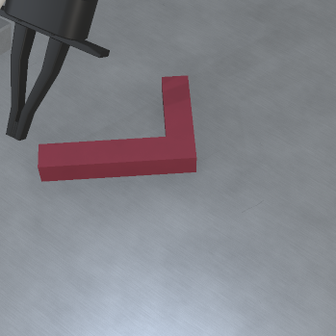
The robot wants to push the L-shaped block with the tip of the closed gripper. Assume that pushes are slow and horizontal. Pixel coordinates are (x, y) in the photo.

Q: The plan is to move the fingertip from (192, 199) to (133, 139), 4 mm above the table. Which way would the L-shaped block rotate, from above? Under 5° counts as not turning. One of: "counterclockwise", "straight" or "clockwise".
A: counterclockwise
